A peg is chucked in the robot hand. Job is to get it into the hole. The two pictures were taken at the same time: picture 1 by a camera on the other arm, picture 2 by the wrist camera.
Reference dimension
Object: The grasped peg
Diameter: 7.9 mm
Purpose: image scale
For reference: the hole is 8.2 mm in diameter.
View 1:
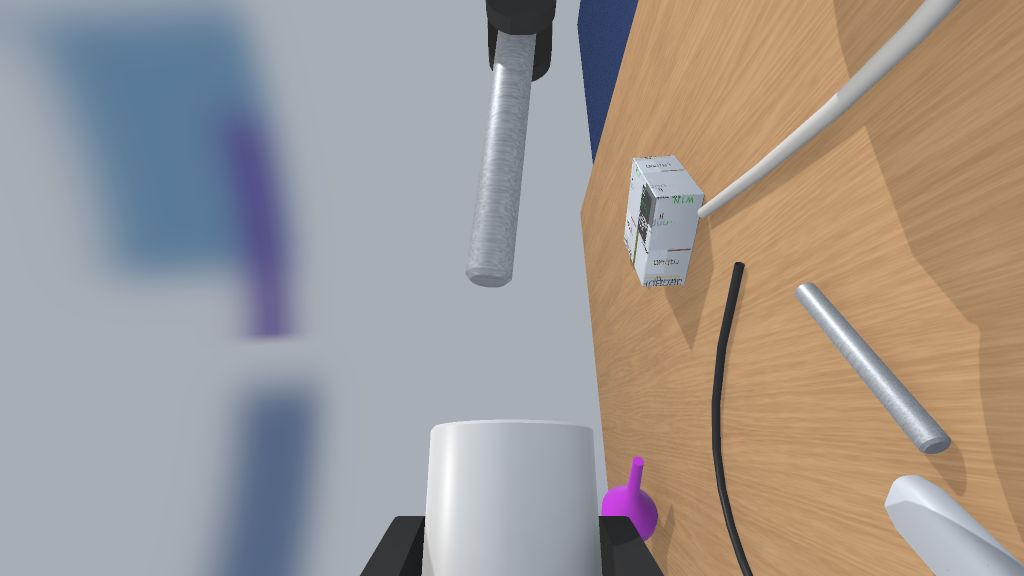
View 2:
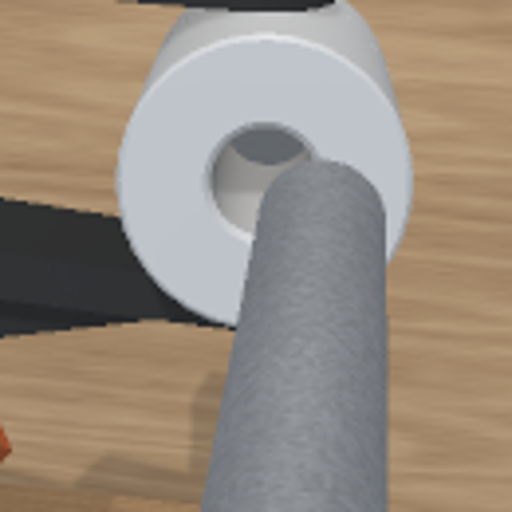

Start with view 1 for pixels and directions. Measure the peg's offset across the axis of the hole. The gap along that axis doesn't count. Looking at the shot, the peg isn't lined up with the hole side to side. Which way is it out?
Left
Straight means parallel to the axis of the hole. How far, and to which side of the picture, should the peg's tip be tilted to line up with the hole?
5° to the right
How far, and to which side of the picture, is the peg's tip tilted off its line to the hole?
5° to the left
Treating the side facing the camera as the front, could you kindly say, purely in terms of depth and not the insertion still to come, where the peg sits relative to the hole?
Behind it
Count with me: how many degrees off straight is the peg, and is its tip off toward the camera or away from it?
3 degrees, away from the camera.
